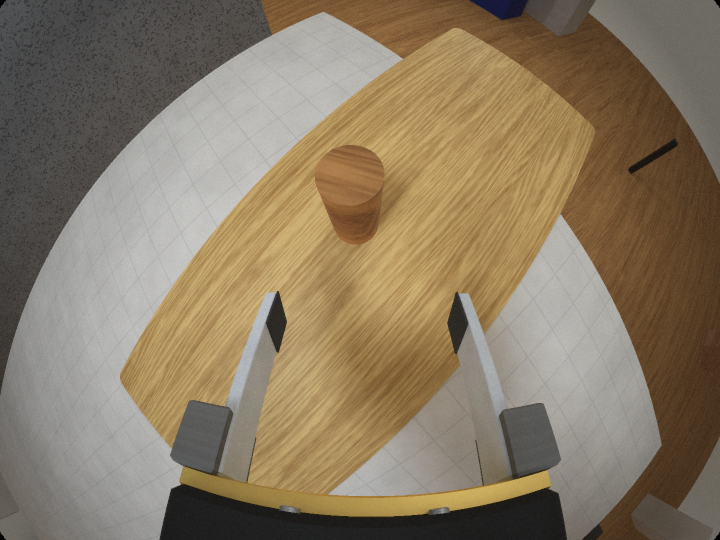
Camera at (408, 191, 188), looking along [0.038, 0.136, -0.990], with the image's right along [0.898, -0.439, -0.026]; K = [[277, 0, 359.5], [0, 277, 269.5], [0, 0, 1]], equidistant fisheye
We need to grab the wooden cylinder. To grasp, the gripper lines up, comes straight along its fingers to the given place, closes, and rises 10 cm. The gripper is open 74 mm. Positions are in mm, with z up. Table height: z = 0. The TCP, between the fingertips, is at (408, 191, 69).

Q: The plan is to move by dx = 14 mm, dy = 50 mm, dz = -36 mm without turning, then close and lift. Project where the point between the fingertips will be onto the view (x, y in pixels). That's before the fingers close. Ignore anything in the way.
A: (350, 220)

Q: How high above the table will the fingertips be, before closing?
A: 33 mm

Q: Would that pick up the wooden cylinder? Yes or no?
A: Yes

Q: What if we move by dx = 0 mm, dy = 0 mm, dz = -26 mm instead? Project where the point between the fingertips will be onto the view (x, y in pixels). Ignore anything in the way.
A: (367, 308)

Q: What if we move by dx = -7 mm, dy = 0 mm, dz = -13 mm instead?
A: (353, 315)

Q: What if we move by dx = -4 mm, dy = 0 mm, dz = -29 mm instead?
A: (360, 312)

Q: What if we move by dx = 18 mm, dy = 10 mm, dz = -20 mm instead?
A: (390, 274)

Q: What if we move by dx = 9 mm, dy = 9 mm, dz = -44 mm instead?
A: (373, 289)

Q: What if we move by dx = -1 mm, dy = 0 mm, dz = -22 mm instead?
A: (365, 309)

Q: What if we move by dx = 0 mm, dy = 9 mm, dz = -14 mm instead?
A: (358, 291)

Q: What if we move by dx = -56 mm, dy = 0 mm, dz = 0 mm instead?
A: (255, 360)
